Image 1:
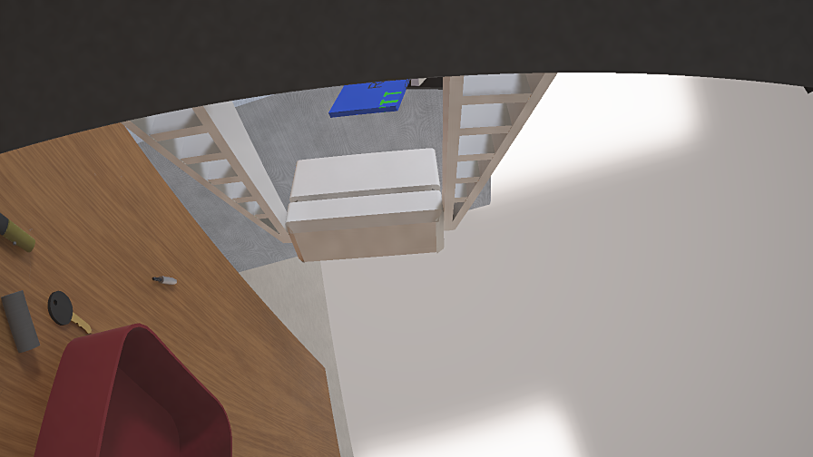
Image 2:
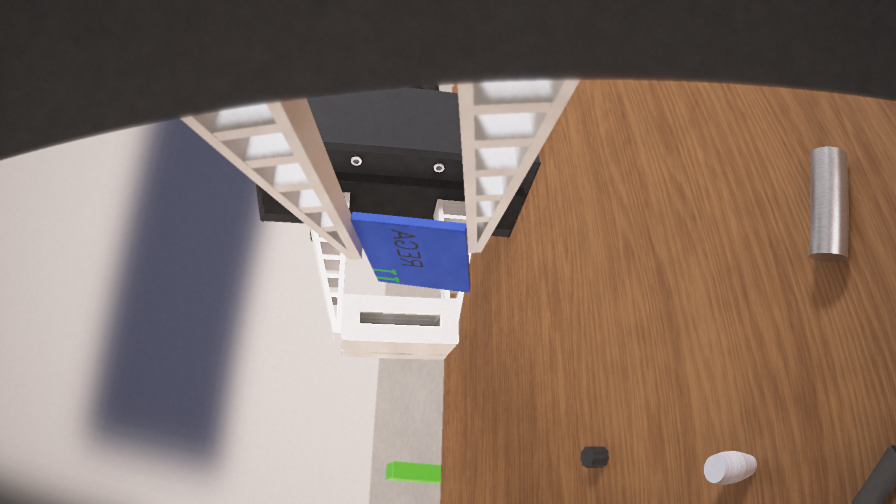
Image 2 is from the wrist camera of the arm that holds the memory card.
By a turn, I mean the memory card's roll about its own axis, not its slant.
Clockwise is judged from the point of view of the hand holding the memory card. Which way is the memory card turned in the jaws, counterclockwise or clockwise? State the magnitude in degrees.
Clockwise, 10.7 degrees
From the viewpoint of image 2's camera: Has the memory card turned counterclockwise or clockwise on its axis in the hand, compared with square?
Clockwise
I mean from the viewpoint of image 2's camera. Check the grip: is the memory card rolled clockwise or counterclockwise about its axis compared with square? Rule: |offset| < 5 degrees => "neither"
Clockwise
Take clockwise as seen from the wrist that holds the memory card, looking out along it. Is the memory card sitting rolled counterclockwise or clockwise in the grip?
Clockwise
